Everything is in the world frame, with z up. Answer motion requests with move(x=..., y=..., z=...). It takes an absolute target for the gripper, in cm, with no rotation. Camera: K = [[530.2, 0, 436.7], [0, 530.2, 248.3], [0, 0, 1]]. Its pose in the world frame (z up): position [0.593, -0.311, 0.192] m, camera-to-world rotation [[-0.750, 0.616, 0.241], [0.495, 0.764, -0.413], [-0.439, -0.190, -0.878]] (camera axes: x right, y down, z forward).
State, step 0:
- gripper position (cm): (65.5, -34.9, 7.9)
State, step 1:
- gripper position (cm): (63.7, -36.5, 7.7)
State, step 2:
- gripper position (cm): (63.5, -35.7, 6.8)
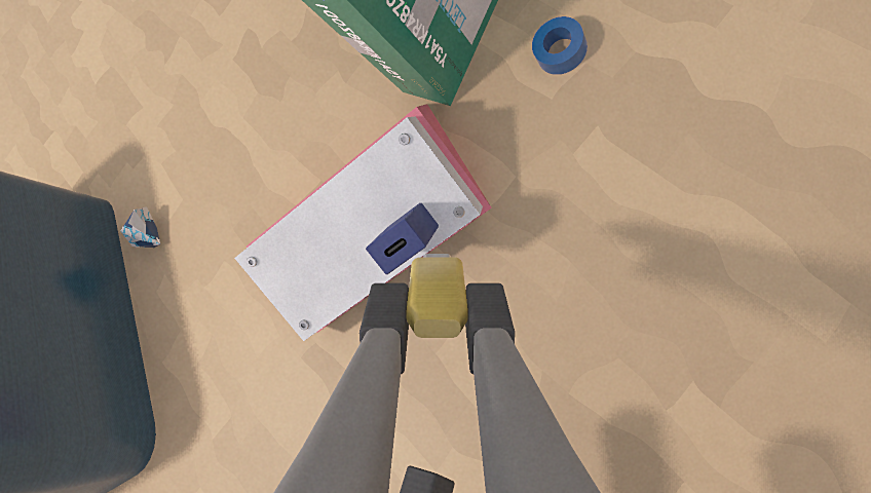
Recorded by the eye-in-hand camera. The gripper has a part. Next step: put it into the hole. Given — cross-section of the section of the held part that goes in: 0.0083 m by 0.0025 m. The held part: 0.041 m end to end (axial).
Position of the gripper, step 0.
(65.5, -34.9, 7.9)
